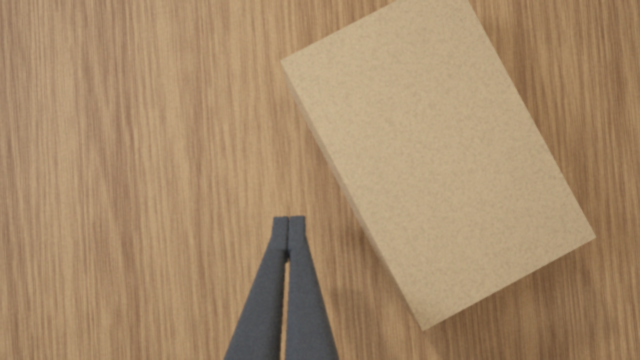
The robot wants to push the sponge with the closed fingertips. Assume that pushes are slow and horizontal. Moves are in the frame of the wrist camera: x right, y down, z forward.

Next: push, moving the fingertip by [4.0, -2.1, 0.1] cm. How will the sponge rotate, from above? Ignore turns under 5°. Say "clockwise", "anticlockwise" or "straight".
straight

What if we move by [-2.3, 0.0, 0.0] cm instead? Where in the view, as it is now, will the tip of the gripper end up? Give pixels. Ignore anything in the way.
[225, 222]

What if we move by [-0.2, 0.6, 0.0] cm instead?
[284, 240]
